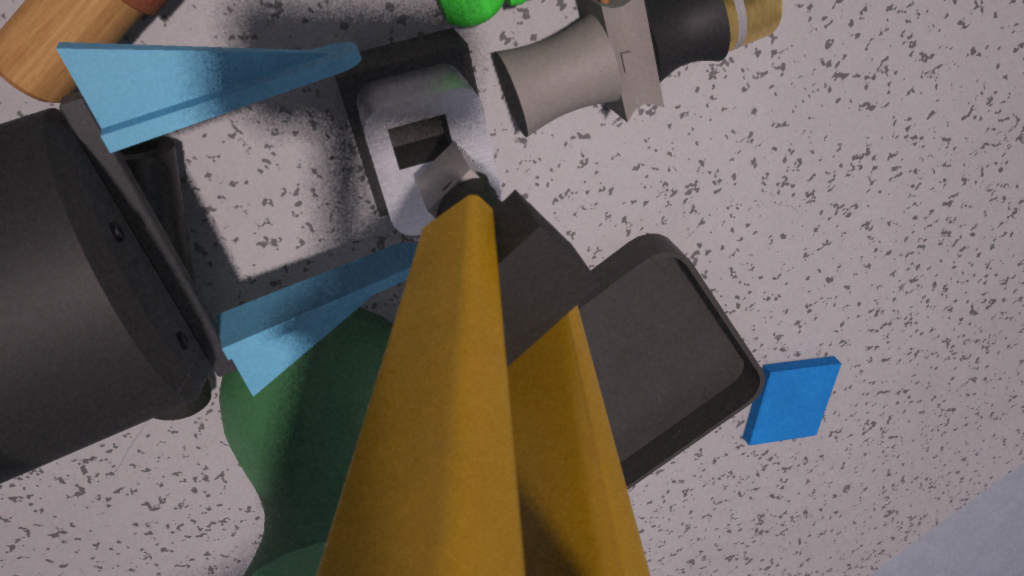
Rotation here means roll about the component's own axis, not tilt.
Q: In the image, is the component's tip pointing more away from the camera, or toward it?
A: away
